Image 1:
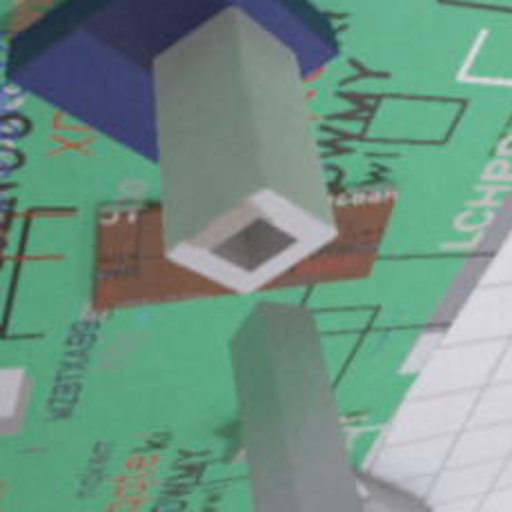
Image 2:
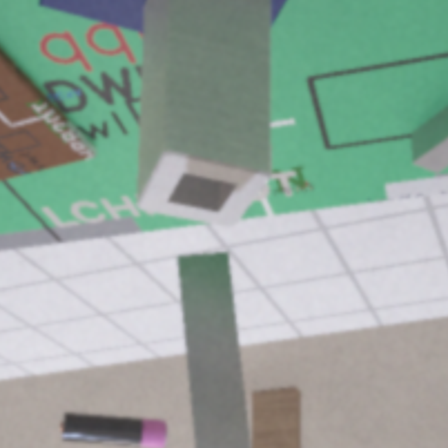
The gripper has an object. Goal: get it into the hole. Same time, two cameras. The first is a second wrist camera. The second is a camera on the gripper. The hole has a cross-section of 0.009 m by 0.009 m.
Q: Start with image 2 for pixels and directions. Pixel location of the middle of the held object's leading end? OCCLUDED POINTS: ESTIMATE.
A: [203, 266]
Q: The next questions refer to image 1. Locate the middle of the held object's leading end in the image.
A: [270, 324]
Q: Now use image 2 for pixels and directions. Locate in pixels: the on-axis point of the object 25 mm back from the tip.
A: [219, 417]
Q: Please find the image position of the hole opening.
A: [201, 193]
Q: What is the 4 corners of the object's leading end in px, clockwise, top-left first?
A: [176, 255], [228, 251], [228, 276], [179, 280]
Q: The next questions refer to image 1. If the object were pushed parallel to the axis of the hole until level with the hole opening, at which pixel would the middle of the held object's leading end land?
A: [258, 244]
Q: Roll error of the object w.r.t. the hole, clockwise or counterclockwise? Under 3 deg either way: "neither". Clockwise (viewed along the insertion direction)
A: counterclockwise
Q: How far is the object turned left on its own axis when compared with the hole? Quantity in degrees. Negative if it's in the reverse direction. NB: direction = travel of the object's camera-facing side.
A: 20.1
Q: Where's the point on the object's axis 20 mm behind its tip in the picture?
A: [299, 470]
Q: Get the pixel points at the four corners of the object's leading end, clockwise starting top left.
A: [259, 299], [312, 307], [281, 347], [228, 341]
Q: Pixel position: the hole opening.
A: [254, 245]
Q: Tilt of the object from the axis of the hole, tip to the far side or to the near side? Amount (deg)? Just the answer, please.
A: far side, 6.5 deg
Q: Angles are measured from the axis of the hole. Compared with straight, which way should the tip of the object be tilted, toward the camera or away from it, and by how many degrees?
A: Toward the camera, 6.5°
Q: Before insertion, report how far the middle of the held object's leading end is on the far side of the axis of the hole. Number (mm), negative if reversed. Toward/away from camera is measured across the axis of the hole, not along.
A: -0.2
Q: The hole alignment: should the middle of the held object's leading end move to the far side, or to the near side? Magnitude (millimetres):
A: far side, 0.2 mm
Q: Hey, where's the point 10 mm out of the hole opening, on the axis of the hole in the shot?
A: [264, 308]
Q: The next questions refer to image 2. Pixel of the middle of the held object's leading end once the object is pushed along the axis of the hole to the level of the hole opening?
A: [204, 194]
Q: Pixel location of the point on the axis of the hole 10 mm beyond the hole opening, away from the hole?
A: [200, 250]
